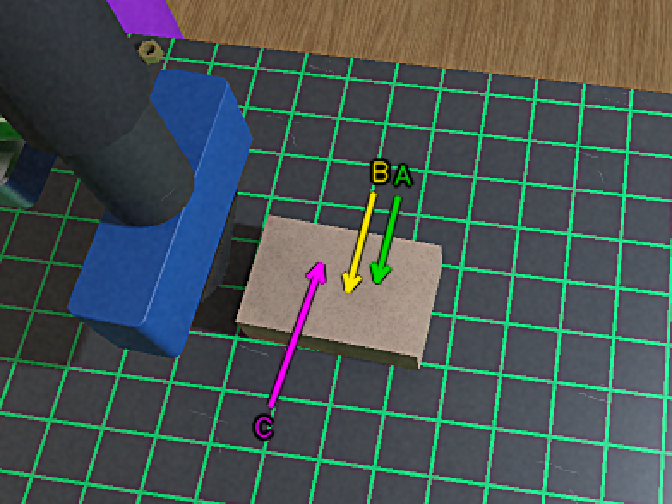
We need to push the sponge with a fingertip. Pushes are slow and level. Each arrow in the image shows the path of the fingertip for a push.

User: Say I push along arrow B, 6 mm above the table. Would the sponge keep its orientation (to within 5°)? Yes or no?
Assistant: Yes
